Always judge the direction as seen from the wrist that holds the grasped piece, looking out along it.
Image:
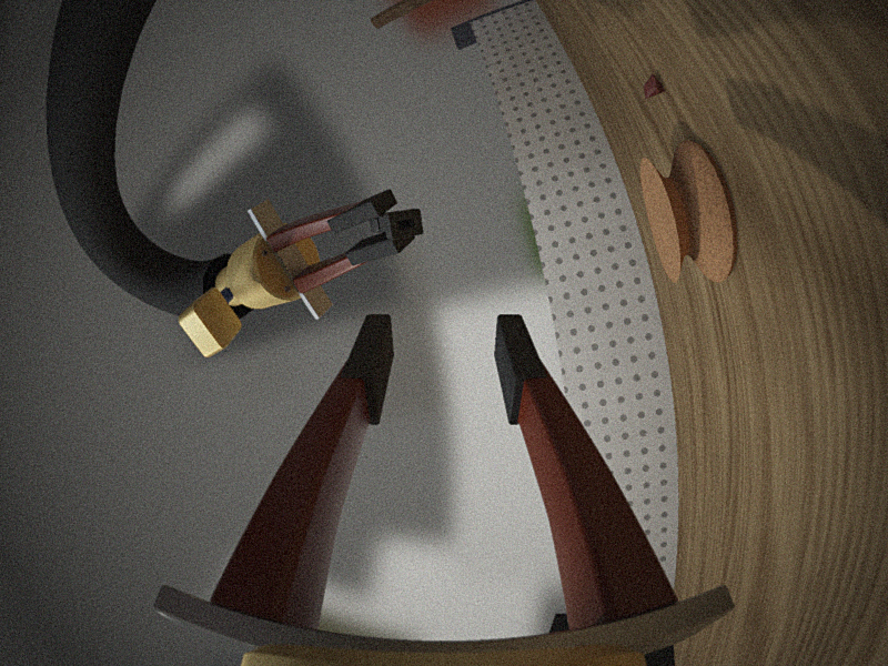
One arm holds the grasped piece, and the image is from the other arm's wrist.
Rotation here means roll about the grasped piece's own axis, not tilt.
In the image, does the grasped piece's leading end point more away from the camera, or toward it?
toward
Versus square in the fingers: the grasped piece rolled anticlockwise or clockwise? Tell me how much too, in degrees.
19° anticlockwise
